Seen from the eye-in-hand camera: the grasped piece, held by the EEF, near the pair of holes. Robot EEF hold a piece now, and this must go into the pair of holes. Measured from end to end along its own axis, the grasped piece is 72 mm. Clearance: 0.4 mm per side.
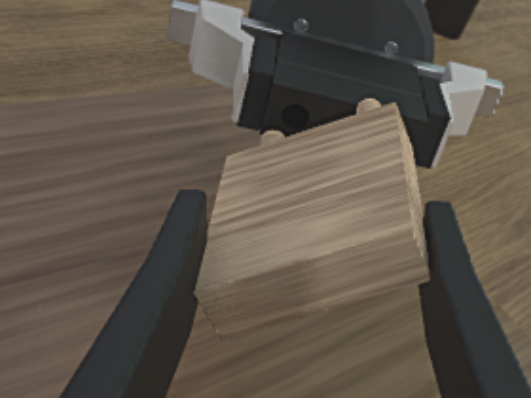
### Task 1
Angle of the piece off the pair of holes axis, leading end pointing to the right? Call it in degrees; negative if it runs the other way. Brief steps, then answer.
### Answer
Leading end at (321, 124)
50 mm back along its center line: (315, 224)
If it were straight, that would be at (315, 224)
The difference has a component of 0.0 px to the right
At about 4.18 px/mm, that's 0.0 / 4.18 = 0.0 mm
Its back end leans asin(0.0 / 50) = 0° that way
=> 0

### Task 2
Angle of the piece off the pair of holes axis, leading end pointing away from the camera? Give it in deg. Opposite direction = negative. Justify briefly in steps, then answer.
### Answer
If it were straight, the piece would be seen about 29° from end-on
It's seen about 29° from end-on
Its back end leans 29 - 29 = 0°
=> 0

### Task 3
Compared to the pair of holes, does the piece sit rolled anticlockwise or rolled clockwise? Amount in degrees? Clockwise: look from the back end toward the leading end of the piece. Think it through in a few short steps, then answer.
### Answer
Across its leading end, its midline runs from (262, 143) to (381, 105)
Matched to the pair of holes, that would run from (258, 109) to (381, 139)
So it's rolled about 36° anticlockwise
=> anticlockwise, 36°

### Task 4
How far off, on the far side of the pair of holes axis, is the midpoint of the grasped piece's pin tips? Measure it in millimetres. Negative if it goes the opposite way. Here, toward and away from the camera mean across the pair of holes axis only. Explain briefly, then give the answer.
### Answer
Leading end at (321, 124), pair of holes at (343, 128)
Gap along the axis ≈ 5.3 mm
Pushed straight in, it lands at (321, 116)
Its miss has a component of 11.2 px nearer to the camera
Scale that way ≈ 2.88 px/mm
Offset = 11.2 / 2.88 = 3.9 mm
=> -3.9

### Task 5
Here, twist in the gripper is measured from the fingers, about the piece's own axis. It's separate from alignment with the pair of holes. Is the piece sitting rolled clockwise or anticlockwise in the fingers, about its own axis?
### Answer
anticlockwise

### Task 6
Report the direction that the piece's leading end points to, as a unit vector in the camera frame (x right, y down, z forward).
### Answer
[-0.03, -0.49, 0.87]

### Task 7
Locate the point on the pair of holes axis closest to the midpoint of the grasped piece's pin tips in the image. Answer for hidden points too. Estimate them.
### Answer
(343, 136)
